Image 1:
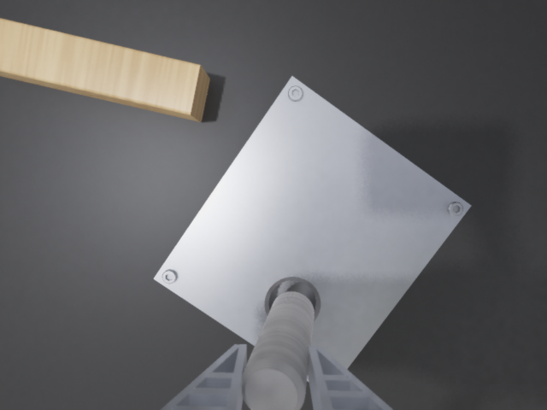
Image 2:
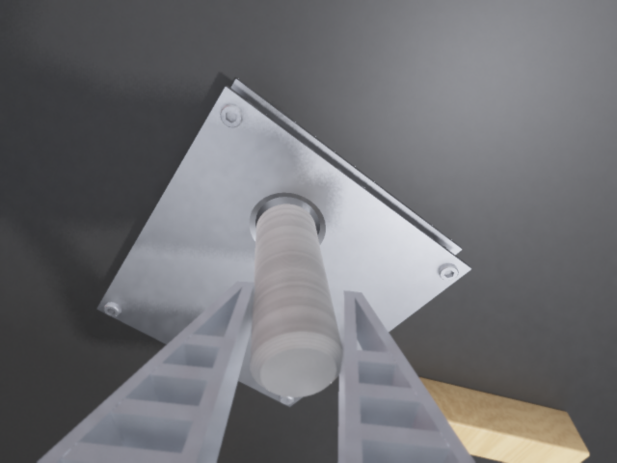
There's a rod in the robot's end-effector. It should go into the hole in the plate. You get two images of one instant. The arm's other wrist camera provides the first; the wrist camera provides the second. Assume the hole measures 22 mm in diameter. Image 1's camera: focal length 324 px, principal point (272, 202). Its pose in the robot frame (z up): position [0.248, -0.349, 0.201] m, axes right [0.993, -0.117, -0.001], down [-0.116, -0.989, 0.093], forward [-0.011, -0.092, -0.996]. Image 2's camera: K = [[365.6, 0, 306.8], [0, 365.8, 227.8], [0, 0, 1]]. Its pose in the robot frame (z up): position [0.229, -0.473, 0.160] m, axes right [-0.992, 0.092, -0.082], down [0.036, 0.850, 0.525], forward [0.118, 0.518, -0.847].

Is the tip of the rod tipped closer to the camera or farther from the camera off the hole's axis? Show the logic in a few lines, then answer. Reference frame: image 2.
If it were straight, the rod would be seen about 33° from end-on
It's seen about 31° from end-on
Its tail end leans 33 - 31 = 2° closer to the camera, so its tip points farther from the camera
Answer: Farther
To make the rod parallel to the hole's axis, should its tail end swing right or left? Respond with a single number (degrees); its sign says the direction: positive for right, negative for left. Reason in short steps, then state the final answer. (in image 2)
Tip at (285, 227)
50 mm back along its center line: (296, 350)
If it were straight, that would be at (254, 350)
The difference has a component of 40.4 px right
At about 4.74 px/mm, that's 40.4 / 4.74 = 8.5 mm
Its tail end leans asin(8.5 / 50) = 10° that way, so its tip points left
Answer: -10
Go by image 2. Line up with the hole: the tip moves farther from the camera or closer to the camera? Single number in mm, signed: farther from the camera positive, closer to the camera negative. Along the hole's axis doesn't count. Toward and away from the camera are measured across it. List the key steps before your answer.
Image 2: tip at (285, 227), hole at (287, 227)
Image 1: tip at (293, 310), hole at (292, 304)
Let g be the gap along the axis, d the offset away from image 2's camera, and s the offset to the right in image 2
s ≈ -0.5 mm
In image 2 it looks 0.0 mm out along the axis: 0.54 g + 0.84 d = 0.0
In image 1 it looks 2.6 mm out along the axis: 0.39 g - 0.86 d - 0.33 s = 2.6
Solving: g = 2.6 mm, d = -1.7 mm
Answer: 1.7
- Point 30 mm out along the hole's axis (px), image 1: (297, 337)
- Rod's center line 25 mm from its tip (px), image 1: (285, 338)
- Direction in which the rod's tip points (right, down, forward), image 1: [0.18, -0.10, 0.98]
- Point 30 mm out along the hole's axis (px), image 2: (272, 286)
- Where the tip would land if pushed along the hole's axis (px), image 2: (286, 223)
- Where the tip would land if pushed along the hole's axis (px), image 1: (292, 307)
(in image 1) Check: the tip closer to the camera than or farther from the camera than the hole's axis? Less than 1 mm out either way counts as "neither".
Farther
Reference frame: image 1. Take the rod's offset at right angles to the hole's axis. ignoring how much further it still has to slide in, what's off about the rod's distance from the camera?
it's too far
